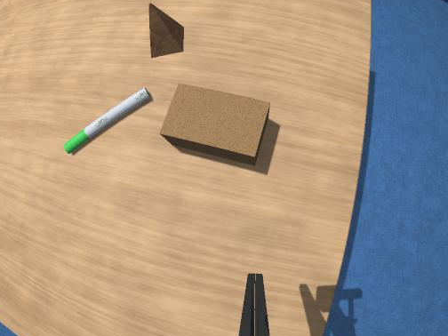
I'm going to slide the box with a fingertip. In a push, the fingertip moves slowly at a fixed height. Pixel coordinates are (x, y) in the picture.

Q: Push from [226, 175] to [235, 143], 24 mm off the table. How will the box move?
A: It slides, and turns counterclockwise by about 10° (seen from above).
